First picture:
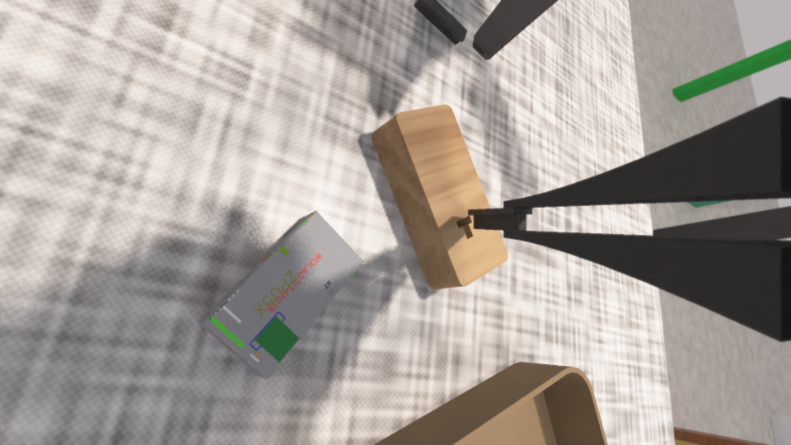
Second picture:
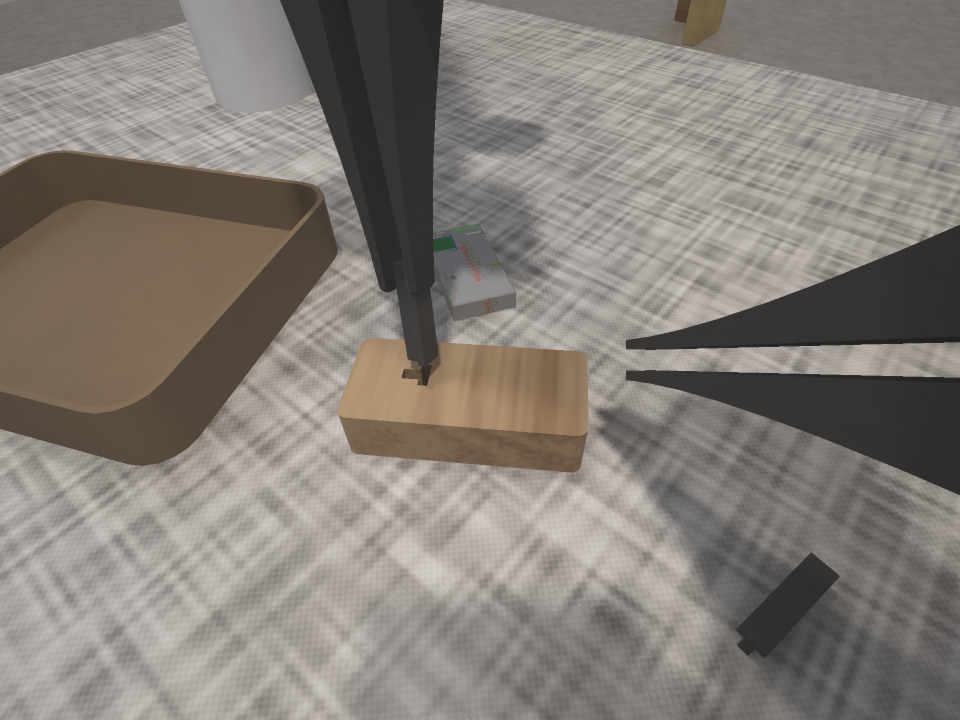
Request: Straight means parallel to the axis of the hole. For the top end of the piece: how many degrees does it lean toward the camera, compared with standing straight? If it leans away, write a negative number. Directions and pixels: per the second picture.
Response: -21°

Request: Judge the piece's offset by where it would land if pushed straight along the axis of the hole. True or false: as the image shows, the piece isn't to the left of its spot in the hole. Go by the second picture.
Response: True

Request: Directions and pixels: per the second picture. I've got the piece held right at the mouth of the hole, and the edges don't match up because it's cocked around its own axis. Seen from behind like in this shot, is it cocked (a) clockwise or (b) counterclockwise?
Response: a

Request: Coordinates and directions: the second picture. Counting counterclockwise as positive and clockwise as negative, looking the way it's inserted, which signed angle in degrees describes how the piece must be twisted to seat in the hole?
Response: 19°

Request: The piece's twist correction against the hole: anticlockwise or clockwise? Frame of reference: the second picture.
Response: The twist correction is anticlockwise.

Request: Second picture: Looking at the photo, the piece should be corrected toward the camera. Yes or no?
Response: No

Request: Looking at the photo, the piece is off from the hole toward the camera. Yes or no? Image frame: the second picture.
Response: Yes
